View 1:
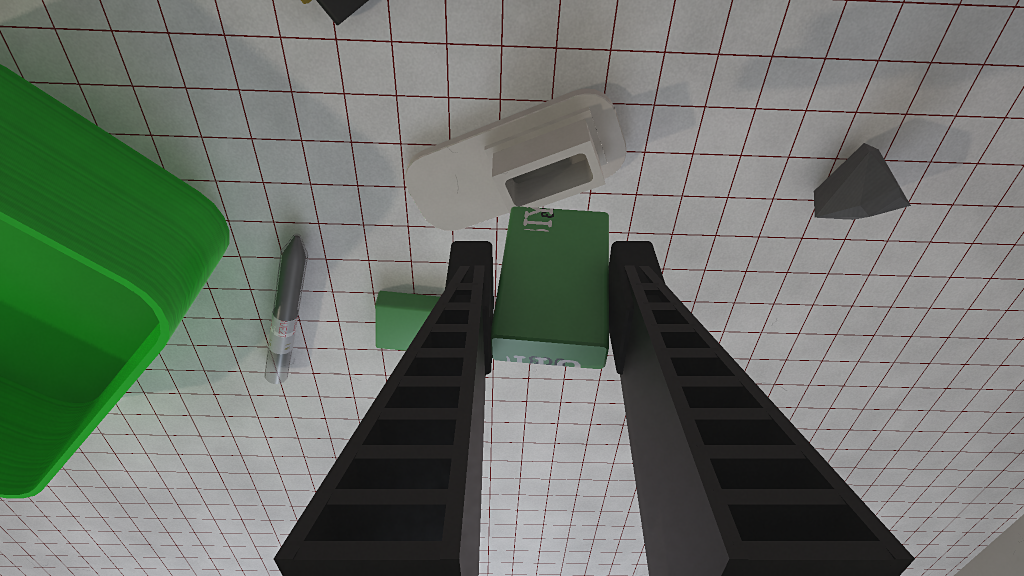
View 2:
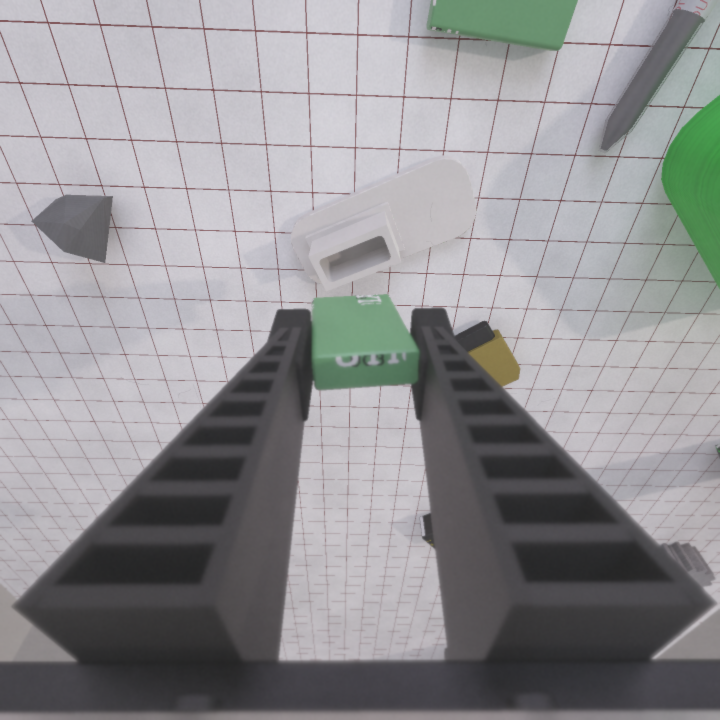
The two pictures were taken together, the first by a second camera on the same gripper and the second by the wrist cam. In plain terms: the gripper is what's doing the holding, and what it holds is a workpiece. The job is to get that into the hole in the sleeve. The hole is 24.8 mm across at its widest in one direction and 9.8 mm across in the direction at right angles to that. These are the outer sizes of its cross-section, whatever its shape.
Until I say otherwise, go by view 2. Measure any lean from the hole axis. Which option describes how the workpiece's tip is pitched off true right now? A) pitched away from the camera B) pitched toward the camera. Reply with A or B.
A
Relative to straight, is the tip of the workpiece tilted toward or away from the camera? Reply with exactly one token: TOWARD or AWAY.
AWAY
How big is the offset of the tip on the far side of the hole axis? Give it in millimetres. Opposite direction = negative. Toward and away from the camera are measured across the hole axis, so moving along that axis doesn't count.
4
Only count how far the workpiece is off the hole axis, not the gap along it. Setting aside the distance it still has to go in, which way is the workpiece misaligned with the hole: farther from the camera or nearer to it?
Farther
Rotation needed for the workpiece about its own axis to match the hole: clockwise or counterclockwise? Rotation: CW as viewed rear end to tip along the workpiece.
counterclockwise
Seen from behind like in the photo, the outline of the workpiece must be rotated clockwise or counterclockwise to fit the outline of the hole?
counterclockwise
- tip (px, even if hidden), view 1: (558, 221)
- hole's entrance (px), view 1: (548, 180)
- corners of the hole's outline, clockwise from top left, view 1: (503, 181), (584, 151), (594, 180), (515, 207)
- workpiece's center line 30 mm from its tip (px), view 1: (551, 315)
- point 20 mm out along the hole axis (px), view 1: (552, 218)
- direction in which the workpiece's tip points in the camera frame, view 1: [0.11, -0.75, 0.65]
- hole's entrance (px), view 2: (354, 259)
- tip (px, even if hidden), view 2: (351, 309)
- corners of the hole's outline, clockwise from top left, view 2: (317, 260), (382, 234), (392, 259), (329, 283)
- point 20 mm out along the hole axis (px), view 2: (354, 285)
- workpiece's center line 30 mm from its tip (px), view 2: (362, 351)
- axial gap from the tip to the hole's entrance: 28 mm
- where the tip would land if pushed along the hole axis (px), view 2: (352, 270)
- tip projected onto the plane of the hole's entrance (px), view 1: (552, 167)
